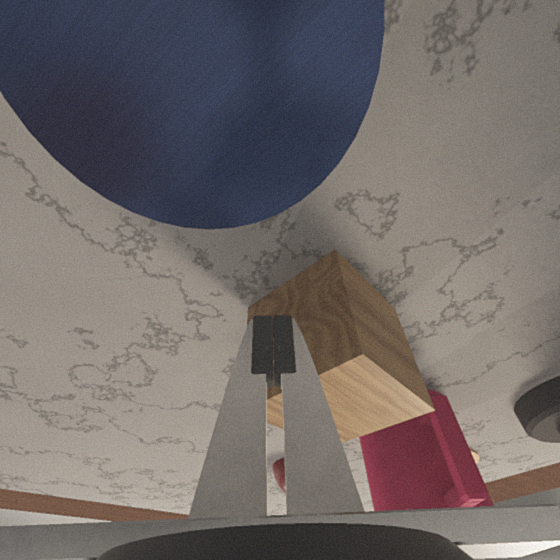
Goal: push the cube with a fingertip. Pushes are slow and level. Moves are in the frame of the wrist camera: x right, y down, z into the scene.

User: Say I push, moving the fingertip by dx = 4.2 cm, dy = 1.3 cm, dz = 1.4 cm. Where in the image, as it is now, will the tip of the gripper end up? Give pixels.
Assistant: [379, 351]

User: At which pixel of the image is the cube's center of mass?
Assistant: [330, 352]

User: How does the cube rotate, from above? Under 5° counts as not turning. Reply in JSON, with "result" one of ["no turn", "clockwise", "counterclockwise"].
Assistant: {"result": "clockwise"}

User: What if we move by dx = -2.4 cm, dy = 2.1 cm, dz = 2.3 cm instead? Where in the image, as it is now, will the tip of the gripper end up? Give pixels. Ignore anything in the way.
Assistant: [218, 364]

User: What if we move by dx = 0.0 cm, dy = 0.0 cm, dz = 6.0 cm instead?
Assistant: [275, 308]

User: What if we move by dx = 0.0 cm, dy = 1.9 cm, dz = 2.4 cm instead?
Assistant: [274, 359]

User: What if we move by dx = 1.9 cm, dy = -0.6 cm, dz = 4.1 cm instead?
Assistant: [314, 299]

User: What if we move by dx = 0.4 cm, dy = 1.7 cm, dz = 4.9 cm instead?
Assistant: [283, 344]

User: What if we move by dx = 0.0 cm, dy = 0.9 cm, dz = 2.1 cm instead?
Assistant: [273, 338]
